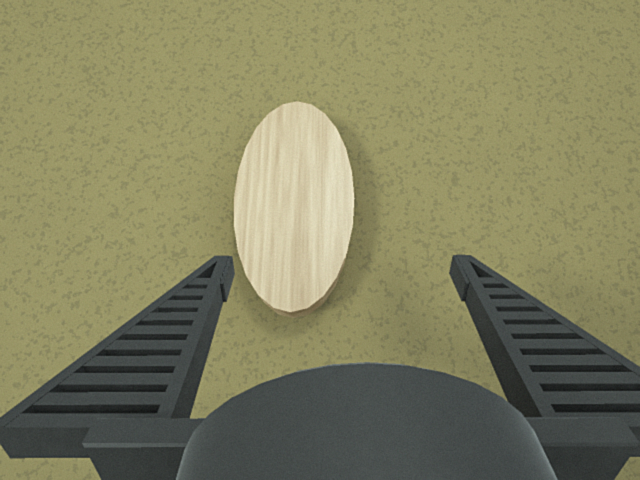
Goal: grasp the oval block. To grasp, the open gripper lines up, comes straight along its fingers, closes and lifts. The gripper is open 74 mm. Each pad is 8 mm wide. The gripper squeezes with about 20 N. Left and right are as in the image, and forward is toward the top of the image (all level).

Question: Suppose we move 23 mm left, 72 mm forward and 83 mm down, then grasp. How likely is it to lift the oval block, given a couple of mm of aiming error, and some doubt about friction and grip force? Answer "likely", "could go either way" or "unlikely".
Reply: likely

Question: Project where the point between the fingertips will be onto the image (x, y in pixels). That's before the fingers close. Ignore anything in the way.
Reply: (294, 181)

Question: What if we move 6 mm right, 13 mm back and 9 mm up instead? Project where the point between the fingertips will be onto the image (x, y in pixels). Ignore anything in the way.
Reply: (364, 296)

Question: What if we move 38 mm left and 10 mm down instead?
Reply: (235, 271)

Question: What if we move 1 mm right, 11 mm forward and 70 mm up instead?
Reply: (364, 109)

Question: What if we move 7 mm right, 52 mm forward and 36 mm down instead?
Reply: (351, 175)

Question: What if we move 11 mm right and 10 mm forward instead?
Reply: (372, 235)

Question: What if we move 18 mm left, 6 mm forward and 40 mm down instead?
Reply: (297, 274)

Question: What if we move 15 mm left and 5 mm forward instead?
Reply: (298, 249)

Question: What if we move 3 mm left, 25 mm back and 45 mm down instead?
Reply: (330, 348)
